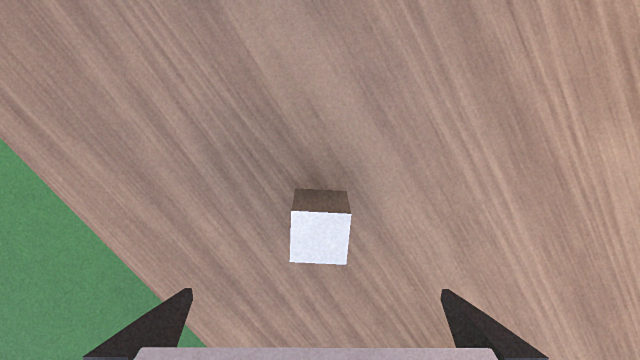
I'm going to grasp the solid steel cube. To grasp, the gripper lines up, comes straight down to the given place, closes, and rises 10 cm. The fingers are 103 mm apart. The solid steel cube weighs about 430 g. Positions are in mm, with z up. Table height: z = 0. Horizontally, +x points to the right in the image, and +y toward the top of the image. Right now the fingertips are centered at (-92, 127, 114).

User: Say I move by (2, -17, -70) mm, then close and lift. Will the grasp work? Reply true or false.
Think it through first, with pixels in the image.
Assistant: Open fingertips: (238, 239) and (401, 240)
Their height above the table: 44 mm
Way in: clear.
Between the pads: nothing. They close 6 mm short of it.
Answer: false

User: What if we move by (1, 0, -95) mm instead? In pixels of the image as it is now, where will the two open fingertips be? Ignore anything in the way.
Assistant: (243, 199) and (394, 200)

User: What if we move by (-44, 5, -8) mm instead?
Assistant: (95, 271) and (334, 272)

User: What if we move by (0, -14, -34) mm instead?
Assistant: (219, 271) and (415, 271)
